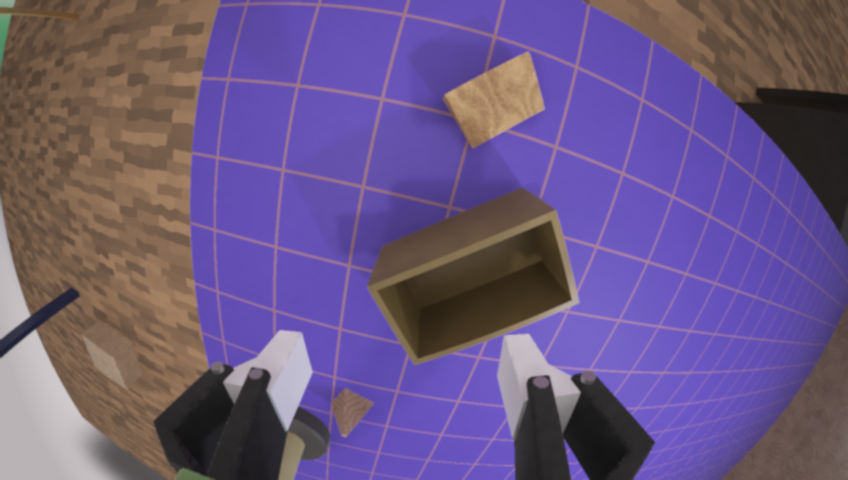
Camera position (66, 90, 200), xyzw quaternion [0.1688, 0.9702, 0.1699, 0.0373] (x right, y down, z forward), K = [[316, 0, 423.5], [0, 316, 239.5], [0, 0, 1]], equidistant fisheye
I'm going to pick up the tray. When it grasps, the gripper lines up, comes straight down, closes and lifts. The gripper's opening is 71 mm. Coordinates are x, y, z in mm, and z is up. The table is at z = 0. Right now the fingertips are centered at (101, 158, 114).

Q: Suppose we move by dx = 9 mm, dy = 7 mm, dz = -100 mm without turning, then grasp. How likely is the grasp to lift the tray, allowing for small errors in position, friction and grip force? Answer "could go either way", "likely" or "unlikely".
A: likely

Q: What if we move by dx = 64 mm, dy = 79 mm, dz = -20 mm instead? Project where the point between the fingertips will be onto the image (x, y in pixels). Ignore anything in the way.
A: (355, 449)

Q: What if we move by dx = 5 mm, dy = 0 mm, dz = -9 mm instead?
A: (391, 347)
